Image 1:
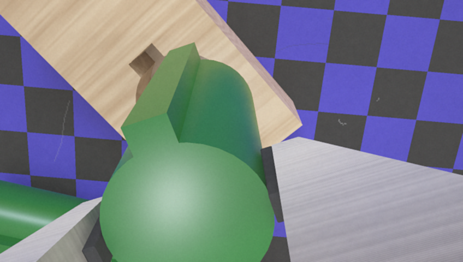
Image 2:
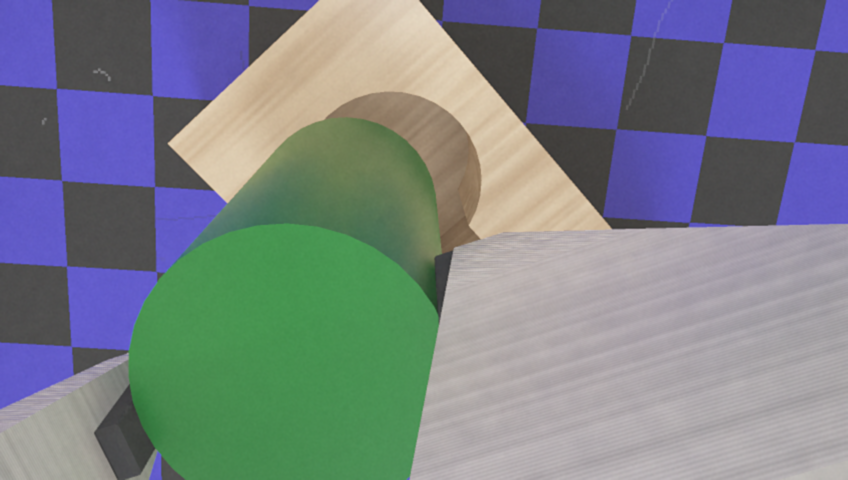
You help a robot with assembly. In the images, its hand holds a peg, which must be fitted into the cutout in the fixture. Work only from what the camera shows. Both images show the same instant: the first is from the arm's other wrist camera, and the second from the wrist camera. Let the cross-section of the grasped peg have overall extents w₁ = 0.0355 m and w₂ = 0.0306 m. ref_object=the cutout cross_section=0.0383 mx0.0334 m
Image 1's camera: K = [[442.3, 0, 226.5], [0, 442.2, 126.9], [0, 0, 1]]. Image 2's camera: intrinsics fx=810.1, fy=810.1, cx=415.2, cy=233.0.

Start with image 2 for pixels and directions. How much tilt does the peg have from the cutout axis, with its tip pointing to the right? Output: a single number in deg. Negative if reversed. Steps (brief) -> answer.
Tip at [347, 206]
50 mm back along its center line: [310, 319]
If it were straight, that would be at [323, 330]
The difference has a component of 12.7 px to the left
At about 8.95 px/mm, that's 12.7 / 8.95 = 1.4 mm
Its rear end leans asin(1.4 / 50) = 2° that way, so its tip points to the right
=> 2

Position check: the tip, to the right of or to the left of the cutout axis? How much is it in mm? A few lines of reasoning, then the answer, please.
Tip at [347, 206], cutout at [390, 182]
Gap along the axis ≈ 10.7 mm
Pushed straight in, it lands at [350, 190]
Its miss has a component of 40.8 px to the left
Scale that way ≈ 5.46 px/mm
Offset = 40.8 / 5.46 = 7.5 mm
=> 7.5 mm left

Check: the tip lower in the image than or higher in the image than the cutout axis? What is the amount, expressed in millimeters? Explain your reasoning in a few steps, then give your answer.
Tip at [347, 206], cutout at [390, 182]
Gap along the axis ≈ 10.7 mm
Pushed straight in, it lands at [350, 190]
Its miss has a component of 7.3 px toward the bottom of the picture
Scale that way ≈ 5.28 px/mm
Offset = 7.3 / 5.28 = 1.4 mm
=> 1.4 mm lower

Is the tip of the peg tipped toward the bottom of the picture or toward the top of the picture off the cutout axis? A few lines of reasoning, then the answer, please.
Tip at [347, 206]
50 mm back along its center line: [310, 319]
If it were straight, that would be at [323, 330]
The difference has a component of 11.0 px toward the top of the picture
At about 8.19 px/mm, that's 11.0 / 8.19 = 1.3 mm
Its rear end leans asin(1.3 / 50) = 1° that way, so its tip points toward the bottom of the picture
=> Down

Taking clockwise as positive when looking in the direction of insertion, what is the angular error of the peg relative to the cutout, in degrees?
23°

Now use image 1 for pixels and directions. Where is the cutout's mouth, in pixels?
[185, 102]

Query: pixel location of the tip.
[204, 107]

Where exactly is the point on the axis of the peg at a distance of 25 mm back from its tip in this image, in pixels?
[200, 137]

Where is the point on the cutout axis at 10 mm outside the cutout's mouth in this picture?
[181, 110]

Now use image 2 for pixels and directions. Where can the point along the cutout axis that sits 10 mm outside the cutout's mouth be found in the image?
[390, 197]

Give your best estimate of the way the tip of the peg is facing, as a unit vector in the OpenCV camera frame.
[0.00, -0.28, 0.96]

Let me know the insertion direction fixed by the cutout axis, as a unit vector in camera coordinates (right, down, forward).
[-0.03, -0.31, 0.95]

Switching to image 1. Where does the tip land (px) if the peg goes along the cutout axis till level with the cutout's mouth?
[207, 98]

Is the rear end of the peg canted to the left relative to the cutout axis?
No

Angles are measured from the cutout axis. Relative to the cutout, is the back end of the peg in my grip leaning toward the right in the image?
Yes

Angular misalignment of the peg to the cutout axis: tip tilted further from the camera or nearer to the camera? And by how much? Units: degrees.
1° nearer

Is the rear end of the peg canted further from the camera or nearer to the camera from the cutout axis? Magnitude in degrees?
1° further
